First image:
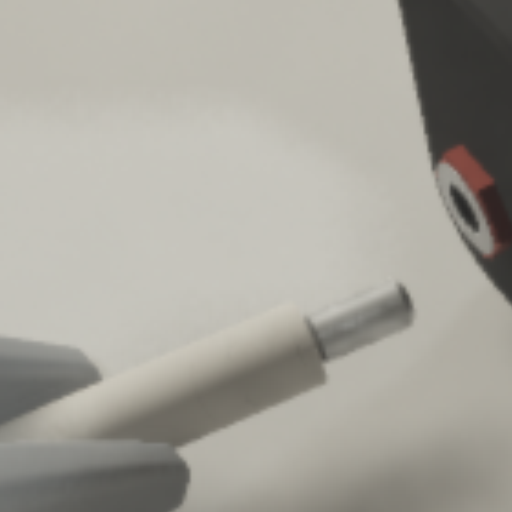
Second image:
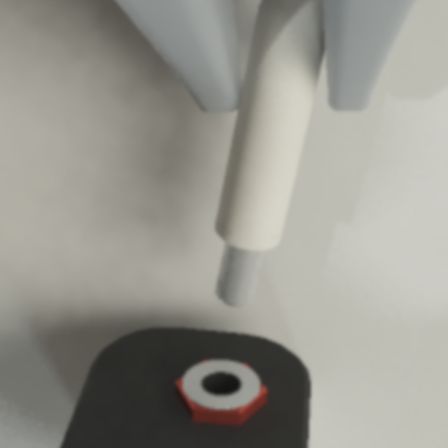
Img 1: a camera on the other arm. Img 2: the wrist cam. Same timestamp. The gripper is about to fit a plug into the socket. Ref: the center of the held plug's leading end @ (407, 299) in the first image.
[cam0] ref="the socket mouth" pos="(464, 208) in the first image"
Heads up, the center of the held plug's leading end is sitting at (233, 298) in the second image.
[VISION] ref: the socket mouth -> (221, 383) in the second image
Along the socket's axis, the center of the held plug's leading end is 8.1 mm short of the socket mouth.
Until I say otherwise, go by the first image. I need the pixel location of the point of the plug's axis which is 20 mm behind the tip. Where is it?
(226, 377)
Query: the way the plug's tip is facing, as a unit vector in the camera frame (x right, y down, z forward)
[0.88, -0.38, 0.28]
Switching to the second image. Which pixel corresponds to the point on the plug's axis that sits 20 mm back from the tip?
(260, 174)
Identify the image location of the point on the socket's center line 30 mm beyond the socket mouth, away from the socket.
(232, 187)
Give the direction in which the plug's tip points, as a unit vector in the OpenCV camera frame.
[-0.22, 0.86, 0.45]
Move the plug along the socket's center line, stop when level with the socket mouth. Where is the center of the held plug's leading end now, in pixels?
(230, 345)
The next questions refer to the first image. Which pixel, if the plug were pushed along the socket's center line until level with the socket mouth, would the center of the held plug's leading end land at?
(474, 262)
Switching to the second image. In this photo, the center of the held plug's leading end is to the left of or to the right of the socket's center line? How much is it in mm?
Right, 0.9 mm
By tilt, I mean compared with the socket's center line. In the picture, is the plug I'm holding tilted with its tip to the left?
Yes
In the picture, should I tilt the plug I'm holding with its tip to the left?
No
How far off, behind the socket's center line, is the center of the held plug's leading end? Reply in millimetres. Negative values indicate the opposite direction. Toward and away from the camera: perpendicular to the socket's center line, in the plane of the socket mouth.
+9.0
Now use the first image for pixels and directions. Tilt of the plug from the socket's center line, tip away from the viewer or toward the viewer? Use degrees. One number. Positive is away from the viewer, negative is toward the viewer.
-4
